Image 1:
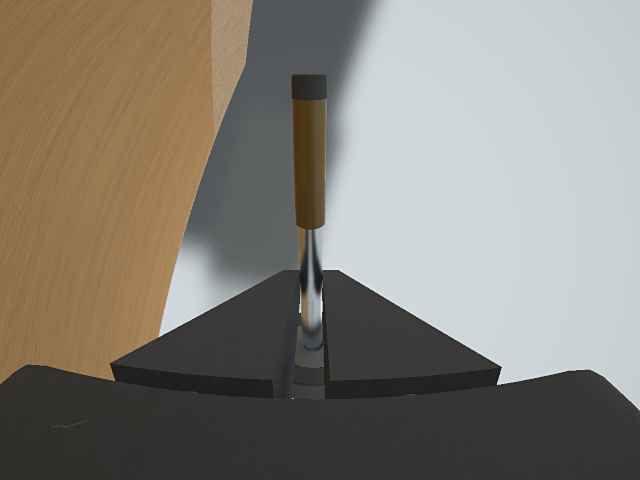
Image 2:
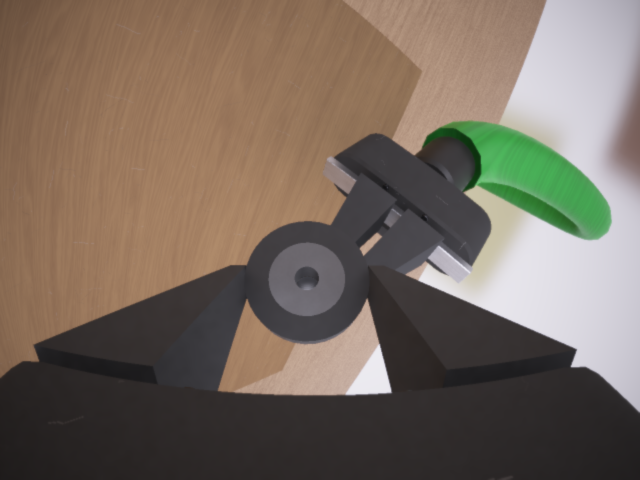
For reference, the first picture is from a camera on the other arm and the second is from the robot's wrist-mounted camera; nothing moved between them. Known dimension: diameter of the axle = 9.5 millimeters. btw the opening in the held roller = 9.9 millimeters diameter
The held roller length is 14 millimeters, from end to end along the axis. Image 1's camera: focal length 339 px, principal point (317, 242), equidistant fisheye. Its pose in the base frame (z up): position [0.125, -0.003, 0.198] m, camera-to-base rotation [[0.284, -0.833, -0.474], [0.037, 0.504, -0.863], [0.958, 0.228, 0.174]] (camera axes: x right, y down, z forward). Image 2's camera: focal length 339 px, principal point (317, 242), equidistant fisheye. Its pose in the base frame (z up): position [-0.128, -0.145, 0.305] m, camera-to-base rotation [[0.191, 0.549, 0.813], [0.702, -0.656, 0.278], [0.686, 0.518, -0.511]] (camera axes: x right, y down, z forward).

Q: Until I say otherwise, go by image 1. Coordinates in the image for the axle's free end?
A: (311, 341)
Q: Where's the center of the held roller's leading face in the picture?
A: (313, 344)
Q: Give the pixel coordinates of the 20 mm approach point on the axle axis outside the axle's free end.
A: (312, 366)
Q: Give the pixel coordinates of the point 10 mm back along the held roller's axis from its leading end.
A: (313, 357)
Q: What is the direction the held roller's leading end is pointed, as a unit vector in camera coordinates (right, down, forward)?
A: [0.00, -0.86, -0.51]
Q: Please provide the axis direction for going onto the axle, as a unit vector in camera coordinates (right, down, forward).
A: [0.00, -0.86, -0.50]
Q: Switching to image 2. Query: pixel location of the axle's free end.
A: (307, 286)
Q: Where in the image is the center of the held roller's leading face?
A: (307, 286)
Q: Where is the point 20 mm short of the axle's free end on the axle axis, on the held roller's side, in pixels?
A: (306, 273)
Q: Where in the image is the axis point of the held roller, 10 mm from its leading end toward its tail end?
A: (306, 280)
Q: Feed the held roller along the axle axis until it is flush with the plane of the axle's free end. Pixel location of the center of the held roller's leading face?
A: (307, 288)
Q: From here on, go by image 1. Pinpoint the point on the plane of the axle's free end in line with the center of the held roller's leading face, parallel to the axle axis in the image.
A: (313, 340)
